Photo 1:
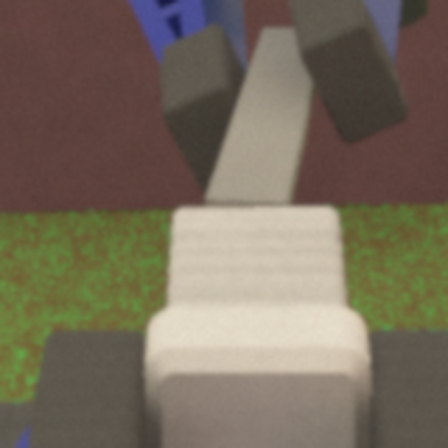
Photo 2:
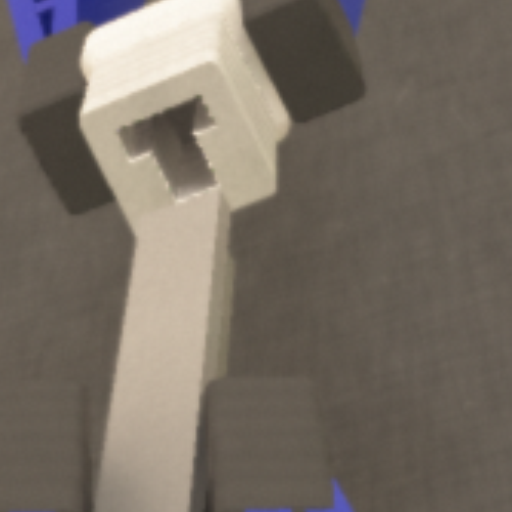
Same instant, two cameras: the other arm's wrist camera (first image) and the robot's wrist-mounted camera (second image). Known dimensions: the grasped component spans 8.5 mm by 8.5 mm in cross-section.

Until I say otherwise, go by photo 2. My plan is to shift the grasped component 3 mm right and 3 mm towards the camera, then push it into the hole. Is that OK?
Not yet. That move goes the wrong way. Tilt the grasped component's back end 12 degrees towards the camera, pivoting on its tip. Shift the grasped component 3 mm left and 3 mm towards the camera. Then push it straight in.
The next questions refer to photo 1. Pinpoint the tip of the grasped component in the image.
[245, 239]
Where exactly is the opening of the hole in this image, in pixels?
[256, 278]
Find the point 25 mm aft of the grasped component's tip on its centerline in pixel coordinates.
[269, 148]
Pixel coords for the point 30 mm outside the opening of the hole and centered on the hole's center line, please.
[254, 118]
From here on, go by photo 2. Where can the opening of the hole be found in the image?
[177, 154]
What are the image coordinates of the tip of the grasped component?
[199, 235]
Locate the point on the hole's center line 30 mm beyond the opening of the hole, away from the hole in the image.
[161, 288]
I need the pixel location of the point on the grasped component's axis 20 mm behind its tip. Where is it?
[183, 375]
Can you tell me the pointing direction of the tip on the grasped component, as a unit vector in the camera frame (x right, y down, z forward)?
[0.13, -0.42, 0.90]
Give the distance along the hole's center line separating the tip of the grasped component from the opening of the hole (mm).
12
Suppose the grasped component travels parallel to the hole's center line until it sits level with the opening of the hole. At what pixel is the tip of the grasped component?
[203, 183]
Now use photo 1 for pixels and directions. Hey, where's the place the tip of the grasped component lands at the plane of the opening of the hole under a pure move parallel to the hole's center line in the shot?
[246, 312]
